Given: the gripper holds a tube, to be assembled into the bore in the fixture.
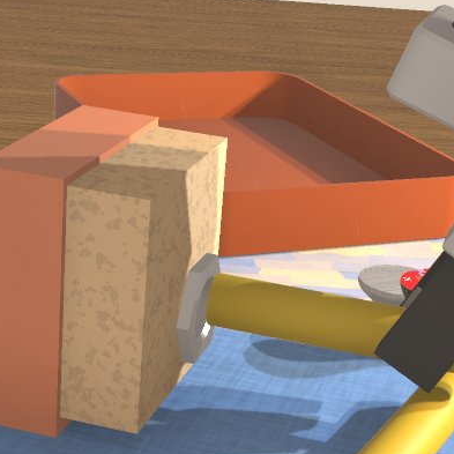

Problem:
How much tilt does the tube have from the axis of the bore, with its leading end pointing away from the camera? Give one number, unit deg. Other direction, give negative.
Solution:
0
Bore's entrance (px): (206, 309)
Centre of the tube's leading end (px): (214, 299)
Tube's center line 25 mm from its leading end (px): (282, 312)
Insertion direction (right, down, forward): [-0.96, -0.18, 0.22]
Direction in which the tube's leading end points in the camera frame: [-0.96, -0.18, 0.22]
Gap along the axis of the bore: 2.3 mm
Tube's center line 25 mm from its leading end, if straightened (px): (282, 312)
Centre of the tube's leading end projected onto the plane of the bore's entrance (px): (208, 297)
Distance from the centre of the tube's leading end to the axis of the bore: 4.1 mm
